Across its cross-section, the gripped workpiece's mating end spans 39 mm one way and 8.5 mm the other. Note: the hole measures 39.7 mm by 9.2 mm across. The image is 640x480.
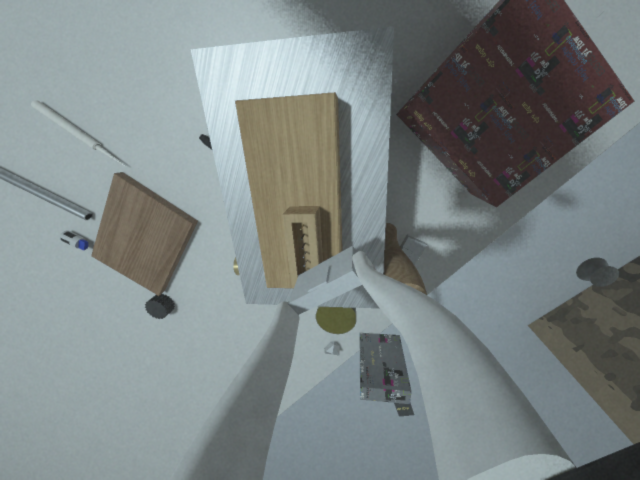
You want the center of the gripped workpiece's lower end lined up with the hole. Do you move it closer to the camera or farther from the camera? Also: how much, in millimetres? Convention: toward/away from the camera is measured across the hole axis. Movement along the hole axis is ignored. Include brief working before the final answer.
Leading end at (328, 266), hole at (302, 254)
Gap along the axis ≈ 3.2 mm
Pushed straight in, it lands at (329, 263)
Its miss has a component of 0.6 px farther from the camera
Scale that way ≈ 1.47 px/mm
Offset = 0.6 / 1.47 = 0.4 mm
Final answer: Closer, 0.4 mm
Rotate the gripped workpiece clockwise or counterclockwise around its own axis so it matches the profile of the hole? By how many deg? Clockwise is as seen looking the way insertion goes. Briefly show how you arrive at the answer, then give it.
Across its leading end, its midline runs from (302, 280) to (356, 251)
Matched to the hole, that would run from (330, 292) to (326, 236)
So it's rolled about 57° clockwise
Final answer: Counterclockwise, 57°
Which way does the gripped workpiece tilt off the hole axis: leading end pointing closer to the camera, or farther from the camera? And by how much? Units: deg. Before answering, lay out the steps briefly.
Leading end at (328, 266)
20 mm back along its center line: (324, 288)
If it were straight, that would be at (324, 285)
The difference has a component of 2.8 px farther from the camera
At about 1.64 px/mm, that's 2.8 / 1.64 = 1.7 mm
Its rear end leans asin(1.7 / 20) = 5° that way, so its leading end points closer to the camera
Final answer: Closer, 5°
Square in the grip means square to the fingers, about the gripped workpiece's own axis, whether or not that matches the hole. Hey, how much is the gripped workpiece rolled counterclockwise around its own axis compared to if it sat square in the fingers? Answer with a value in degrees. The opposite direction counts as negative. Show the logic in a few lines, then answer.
Across its leading end, its midline runs from (302, 280) to (356, 251)
Square in the fingers, that would run from (302, 279) to (357, 251)
So it's rolled about 1° counterclockwise
Final answer: 1
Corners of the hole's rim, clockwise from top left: (291, 222), (307, 222), (312, 282), (298, 282)
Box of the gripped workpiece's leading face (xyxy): [298, 245, 361, 284]
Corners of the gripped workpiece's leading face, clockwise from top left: (298, 275), (352, 245), (361, 256), (307, 284)
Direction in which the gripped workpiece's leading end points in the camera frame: [0.12, -0.47, 0.87]
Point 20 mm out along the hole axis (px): (294, 271)
